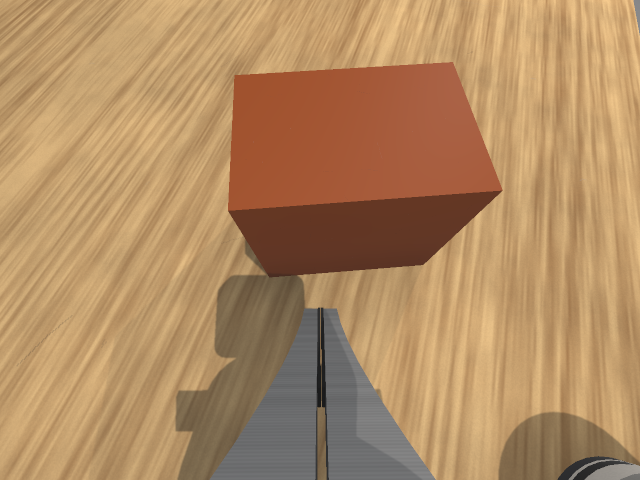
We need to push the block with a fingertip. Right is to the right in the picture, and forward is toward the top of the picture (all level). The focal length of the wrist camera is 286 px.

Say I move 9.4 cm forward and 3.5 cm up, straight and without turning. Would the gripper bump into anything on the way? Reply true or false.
true

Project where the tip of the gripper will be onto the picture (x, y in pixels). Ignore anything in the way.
(320, 50)
